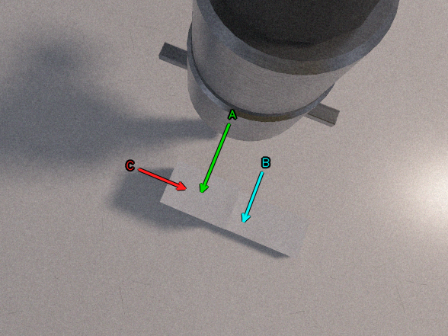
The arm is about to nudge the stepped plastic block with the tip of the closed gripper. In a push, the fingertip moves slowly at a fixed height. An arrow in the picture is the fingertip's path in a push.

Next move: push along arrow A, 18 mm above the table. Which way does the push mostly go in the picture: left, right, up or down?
down

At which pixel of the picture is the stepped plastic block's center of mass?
[218, 203]

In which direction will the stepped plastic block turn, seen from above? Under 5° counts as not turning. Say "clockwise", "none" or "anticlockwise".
anticlockwise
